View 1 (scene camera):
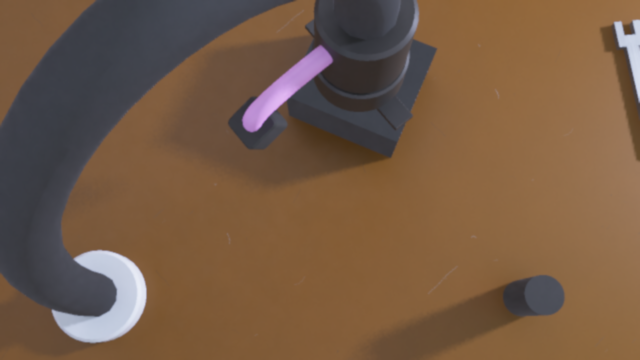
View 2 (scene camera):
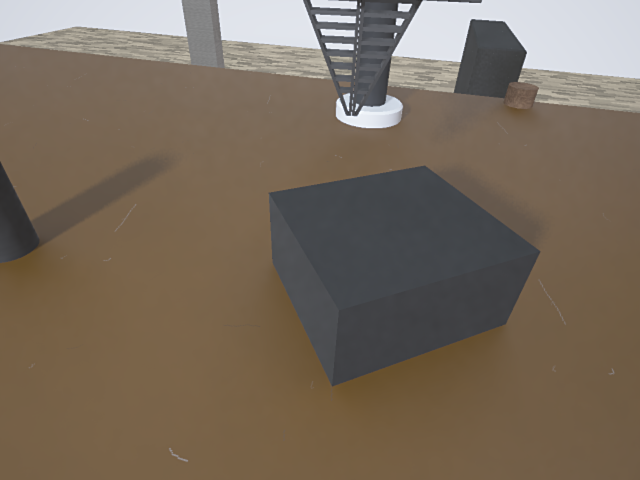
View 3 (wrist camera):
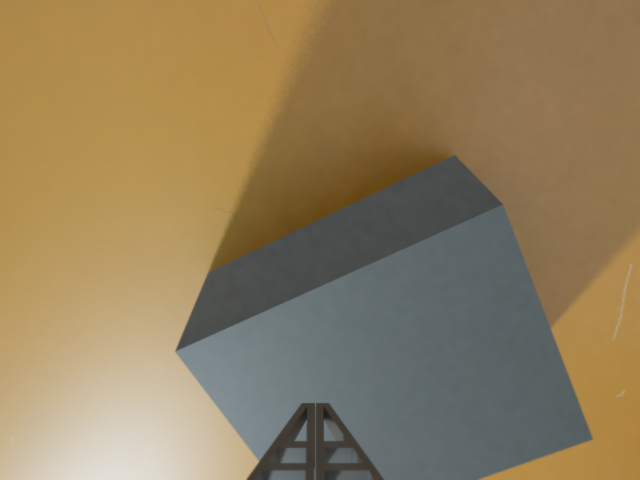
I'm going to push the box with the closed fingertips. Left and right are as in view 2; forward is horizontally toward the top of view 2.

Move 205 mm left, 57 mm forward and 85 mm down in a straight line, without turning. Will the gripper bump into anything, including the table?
No.
